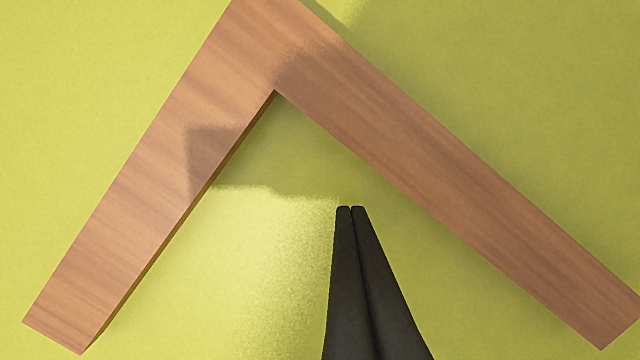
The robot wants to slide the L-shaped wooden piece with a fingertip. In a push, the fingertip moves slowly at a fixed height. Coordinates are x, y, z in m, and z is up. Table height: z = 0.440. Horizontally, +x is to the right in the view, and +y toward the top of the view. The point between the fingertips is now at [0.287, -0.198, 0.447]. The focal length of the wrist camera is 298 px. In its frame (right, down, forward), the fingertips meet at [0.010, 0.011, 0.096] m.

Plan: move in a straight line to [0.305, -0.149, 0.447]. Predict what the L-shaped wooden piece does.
It slides, and turns counterclockwise by about 15° (seen from above).
